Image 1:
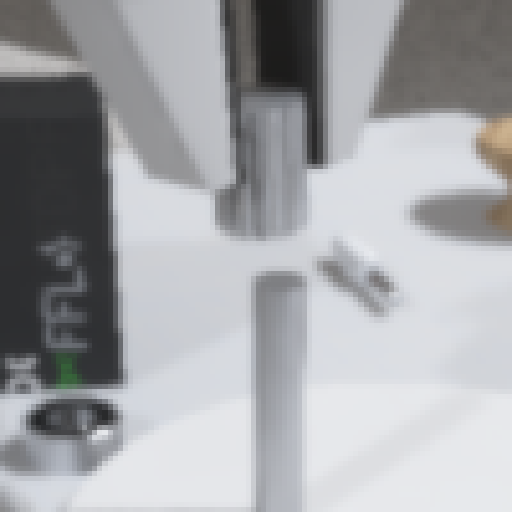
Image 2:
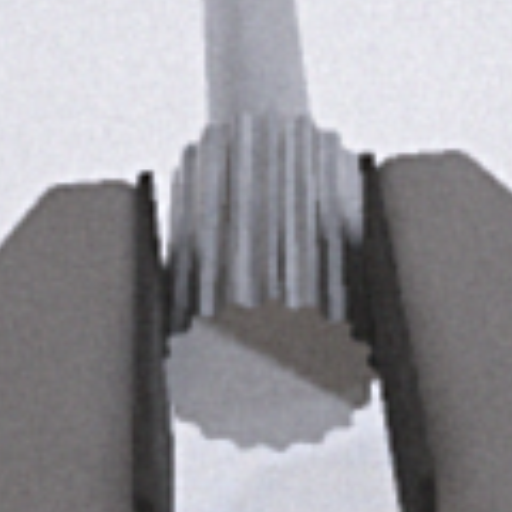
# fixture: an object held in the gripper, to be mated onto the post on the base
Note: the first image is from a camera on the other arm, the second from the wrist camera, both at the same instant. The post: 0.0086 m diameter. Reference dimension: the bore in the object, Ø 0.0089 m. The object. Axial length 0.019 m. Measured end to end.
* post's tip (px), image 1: [279, 280]
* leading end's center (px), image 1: [262, 222]
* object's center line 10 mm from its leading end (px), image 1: [259, 158]
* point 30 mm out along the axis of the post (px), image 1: [280, 83]
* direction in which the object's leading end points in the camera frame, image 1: [0.03, 0.82, 0.58]
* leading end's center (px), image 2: [268, 184]
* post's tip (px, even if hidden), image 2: [263, 158]
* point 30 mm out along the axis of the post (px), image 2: [290, 456]
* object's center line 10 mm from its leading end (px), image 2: [267, 279]
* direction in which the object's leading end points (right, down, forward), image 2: [0.02, -0.54, 0.84]
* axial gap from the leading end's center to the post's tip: 8 mm
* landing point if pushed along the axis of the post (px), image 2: [261, 115]
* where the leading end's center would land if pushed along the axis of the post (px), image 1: [262, 272]
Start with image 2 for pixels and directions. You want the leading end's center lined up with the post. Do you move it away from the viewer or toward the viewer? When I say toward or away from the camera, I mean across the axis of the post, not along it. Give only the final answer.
away
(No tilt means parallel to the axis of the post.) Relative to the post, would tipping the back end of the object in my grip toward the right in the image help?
Yes
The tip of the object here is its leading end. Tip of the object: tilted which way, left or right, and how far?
4° to the right
